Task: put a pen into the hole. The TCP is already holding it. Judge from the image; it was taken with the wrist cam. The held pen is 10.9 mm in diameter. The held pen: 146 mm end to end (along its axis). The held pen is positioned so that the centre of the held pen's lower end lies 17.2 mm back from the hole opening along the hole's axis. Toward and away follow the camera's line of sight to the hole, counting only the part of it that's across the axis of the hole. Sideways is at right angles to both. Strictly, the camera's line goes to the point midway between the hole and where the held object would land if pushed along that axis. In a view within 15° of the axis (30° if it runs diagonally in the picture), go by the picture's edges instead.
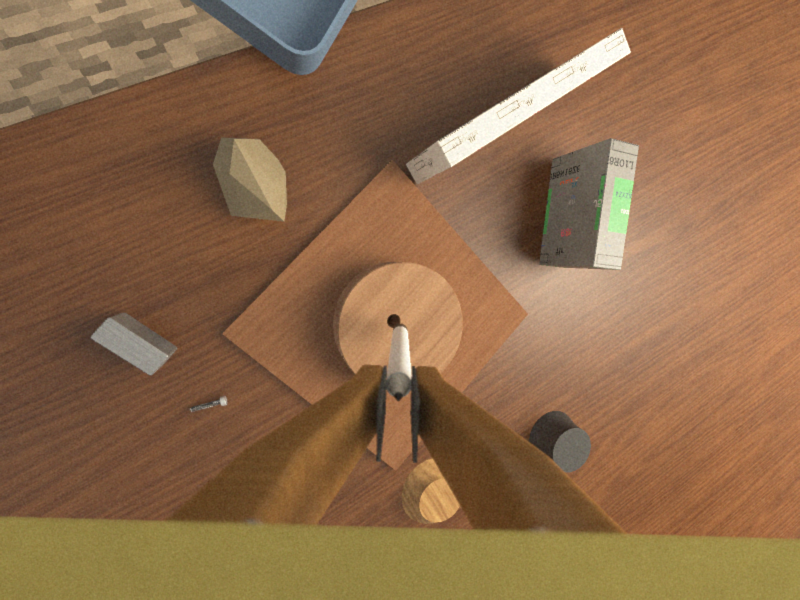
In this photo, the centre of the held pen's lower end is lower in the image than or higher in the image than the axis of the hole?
lower

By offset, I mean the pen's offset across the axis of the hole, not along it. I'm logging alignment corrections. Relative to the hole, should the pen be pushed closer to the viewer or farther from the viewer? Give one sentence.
It should be pushed closer to the viewer.

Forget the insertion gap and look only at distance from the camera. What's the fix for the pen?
Move it toward the camera.

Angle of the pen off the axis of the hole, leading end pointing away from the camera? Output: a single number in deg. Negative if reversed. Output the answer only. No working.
15.8

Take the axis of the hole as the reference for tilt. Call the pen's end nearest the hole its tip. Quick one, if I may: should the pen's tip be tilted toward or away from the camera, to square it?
Toward
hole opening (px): [393, 321]
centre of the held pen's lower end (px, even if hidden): [400, 330]
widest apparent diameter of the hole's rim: 14 px
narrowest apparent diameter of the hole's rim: 13 px
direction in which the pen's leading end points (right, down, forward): [0.01, -0.10, 1.00]
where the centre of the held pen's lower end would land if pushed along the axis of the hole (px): [393, 326]
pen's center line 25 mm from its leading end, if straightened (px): [411, 336]
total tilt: 17.9°
